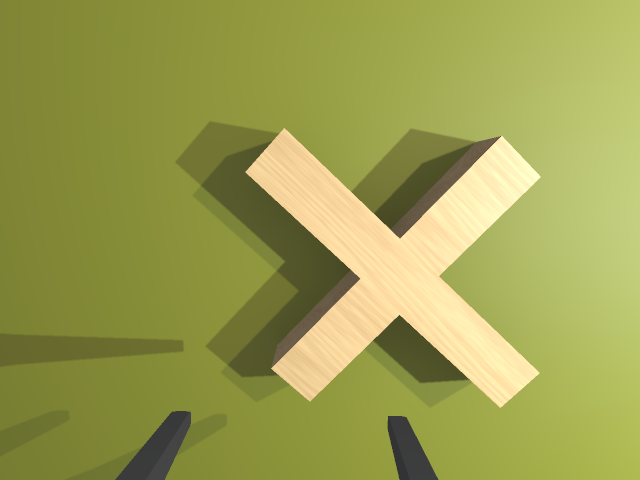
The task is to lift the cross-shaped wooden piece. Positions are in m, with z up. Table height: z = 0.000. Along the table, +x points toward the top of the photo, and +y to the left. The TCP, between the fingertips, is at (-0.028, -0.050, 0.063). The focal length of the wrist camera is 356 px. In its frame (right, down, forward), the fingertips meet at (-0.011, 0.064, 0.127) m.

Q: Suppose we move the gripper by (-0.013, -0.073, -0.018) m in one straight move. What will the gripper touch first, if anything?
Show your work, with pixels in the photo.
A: Path of the gripper's tip: (289, 419) to (470, 419)
Height above the table: 0.063 m to 0.045 m
Nothing is in the way.
Answer: Nothing
